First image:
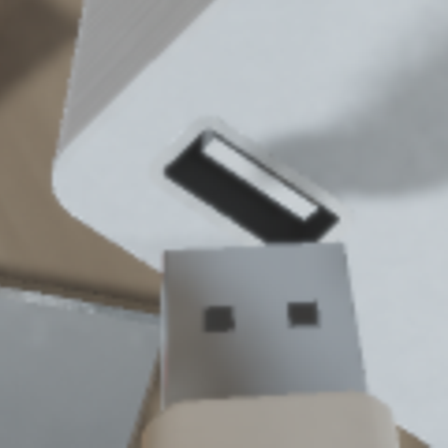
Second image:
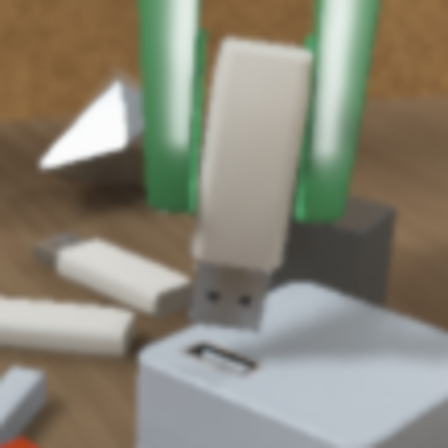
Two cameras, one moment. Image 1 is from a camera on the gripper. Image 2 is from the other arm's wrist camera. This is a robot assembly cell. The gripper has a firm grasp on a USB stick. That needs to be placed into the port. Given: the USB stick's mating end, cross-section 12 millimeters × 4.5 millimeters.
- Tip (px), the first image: [252, 268]
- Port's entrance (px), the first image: [252, 195]
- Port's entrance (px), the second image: [222, 358]
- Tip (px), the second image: [224, 322]
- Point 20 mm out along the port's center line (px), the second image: [229, 248]
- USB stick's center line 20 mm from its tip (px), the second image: [241, 213]
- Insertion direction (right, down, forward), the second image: [-0.06, 0.83, 0.56]
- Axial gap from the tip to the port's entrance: 6.6 mm
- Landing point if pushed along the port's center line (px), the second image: [222, 358]
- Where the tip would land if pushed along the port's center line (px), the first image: [253, 194]
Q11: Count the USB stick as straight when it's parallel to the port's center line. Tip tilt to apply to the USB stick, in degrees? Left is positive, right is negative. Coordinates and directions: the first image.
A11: -4°
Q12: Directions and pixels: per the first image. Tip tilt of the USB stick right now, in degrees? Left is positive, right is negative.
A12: +4°
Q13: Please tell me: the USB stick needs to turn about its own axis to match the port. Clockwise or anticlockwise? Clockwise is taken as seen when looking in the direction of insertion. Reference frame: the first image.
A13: Clockwise
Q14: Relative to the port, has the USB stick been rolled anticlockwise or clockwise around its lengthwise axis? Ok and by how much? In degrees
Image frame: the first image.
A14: 38 degrees anticlockwise
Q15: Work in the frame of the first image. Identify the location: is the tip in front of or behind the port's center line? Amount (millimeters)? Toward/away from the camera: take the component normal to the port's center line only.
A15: 0.1 mm in front
